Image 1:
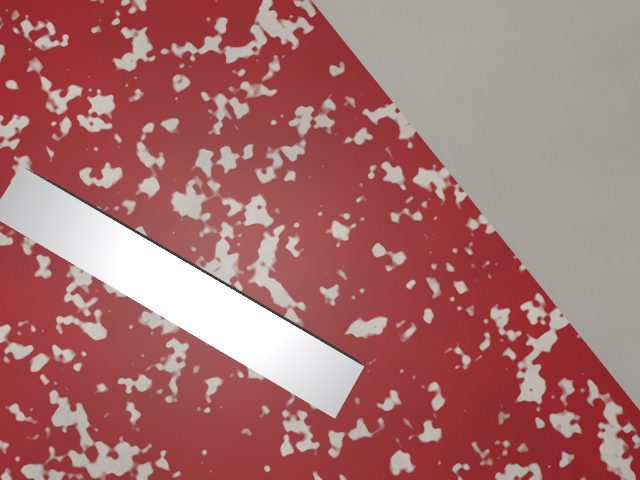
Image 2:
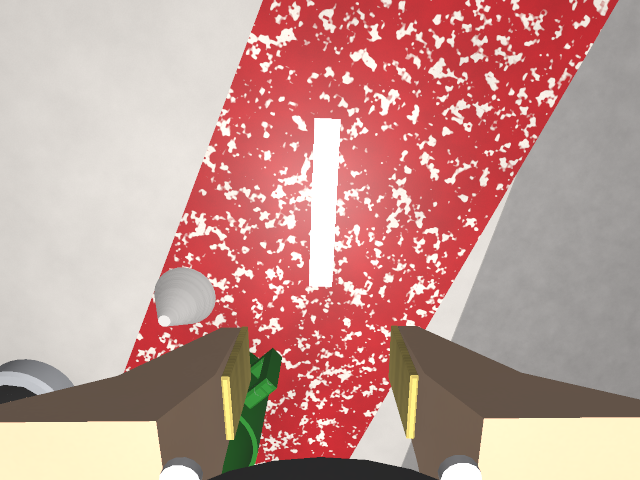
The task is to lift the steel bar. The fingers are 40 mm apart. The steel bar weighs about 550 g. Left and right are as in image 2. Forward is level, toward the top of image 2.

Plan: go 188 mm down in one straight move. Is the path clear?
Yes.
